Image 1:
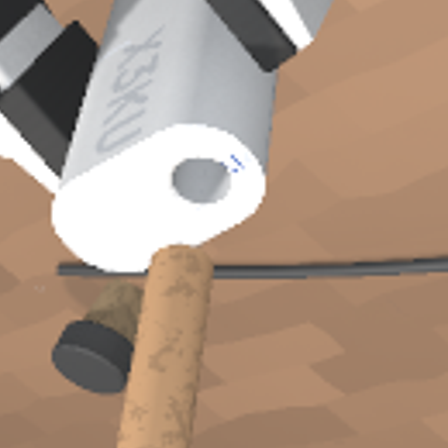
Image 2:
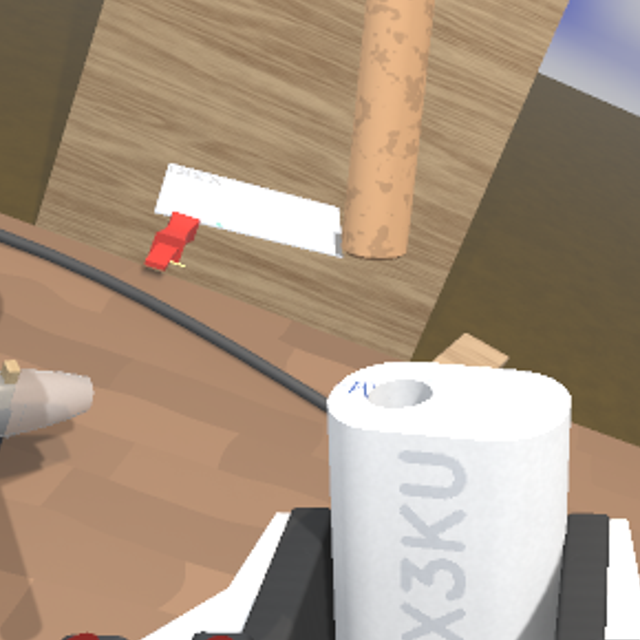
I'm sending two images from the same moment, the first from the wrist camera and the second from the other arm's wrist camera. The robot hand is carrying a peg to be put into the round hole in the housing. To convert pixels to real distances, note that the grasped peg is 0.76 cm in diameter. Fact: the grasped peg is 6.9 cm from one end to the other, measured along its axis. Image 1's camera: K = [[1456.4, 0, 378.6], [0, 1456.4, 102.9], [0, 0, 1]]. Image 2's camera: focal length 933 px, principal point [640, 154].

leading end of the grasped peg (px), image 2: [373, 252]
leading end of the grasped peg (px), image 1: [182, 261]
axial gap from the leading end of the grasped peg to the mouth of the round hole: 19.5 mm
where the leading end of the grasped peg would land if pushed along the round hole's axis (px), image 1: [199, 161]
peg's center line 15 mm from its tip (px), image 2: [387, 129]
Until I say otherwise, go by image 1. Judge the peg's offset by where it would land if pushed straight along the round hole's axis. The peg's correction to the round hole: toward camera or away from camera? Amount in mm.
Away from camera, 3.5 mm.
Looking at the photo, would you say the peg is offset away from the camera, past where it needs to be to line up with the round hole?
No
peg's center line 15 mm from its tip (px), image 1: [166, 364]
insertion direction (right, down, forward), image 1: [0.01, -0.58, 0.82]
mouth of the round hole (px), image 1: [201, 183]
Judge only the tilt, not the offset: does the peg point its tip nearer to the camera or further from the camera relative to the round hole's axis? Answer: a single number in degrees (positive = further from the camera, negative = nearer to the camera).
-7.8
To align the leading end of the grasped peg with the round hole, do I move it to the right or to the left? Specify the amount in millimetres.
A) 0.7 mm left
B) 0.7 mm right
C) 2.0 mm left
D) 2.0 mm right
B
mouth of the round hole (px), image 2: [400, 390]
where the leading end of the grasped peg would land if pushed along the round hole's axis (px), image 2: [377, 400]
